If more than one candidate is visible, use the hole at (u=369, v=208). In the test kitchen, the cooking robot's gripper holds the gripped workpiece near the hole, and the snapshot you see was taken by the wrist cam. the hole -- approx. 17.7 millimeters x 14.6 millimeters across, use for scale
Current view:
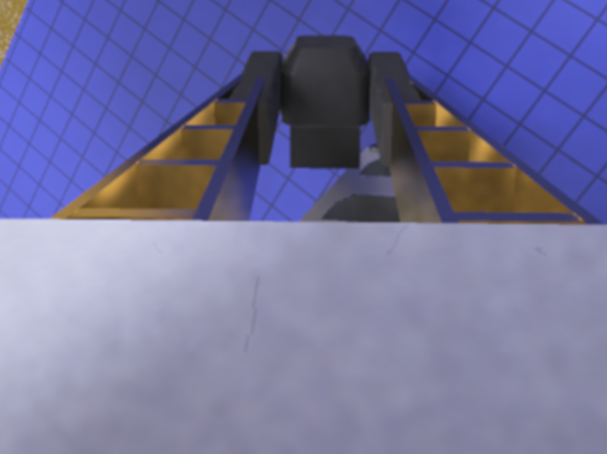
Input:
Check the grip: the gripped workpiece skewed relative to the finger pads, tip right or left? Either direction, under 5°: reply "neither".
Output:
neither
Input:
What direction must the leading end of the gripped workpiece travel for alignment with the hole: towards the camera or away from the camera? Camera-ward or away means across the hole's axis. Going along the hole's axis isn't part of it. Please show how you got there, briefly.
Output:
Tip at x=324, y=156, hole at x=369, y=208
Gap along the axis ≈ 7.1 mm
Pushed straight in, it lands at x=327, y=183
Its miss has a component of 28.5 px away from the camera
Scale that way ≈ 1.55 px/mm
Offset = 28.5 / 1.55 = 18.4 mm
Answer: towards
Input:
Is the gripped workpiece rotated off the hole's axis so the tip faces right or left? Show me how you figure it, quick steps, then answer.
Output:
Tip at x=324, y=156
30 mm back along its center line: x=325, y=44
If it were straight, that would be at x=313, y=41
The difference has a component of 11.9 px right
At about 3.98 px/mm, that's 11.9 / 3.98 = 3.0 mm
Its tail end leans asin(3.0 / 30) = 6° that way, so its tip points left
Answer: left
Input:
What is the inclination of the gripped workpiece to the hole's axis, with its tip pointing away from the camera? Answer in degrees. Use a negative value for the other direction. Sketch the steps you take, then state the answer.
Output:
If it were straight, the gripped workpiece would be seen about 72° from end-on
It's seen about 65° from end-on
Its tail end leans 72 - 65 = 7° towards the camera, so its tip points away from the camera
Answer: 7
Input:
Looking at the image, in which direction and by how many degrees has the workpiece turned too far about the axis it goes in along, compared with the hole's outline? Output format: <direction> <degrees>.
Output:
counterclockwise 20
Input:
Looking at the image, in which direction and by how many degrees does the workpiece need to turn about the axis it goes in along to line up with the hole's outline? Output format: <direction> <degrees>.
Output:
clockwise 20
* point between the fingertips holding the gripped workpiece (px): x=325, y=76
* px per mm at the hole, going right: 4.4
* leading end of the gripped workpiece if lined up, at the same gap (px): x=366, y=178
